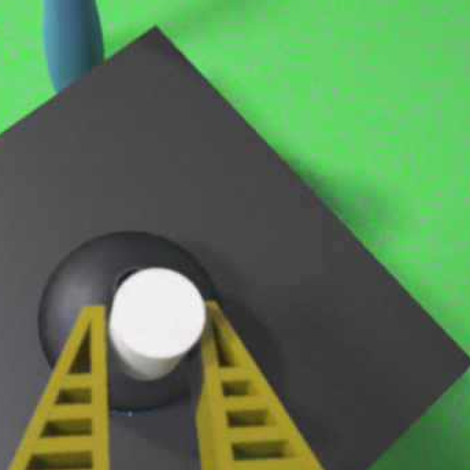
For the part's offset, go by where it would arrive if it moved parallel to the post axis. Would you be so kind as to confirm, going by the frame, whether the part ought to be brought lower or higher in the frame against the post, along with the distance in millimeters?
Higher, 15 mm

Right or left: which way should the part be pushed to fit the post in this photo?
It should be pushed to the left.

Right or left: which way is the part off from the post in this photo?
It's off to the right.

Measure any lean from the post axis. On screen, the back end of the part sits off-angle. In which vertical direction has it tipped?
Up

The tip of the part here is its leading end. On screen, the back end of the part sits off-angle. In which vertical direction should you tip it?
Down

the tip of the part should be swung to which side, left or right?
right

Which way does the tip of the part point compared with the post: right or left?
Left
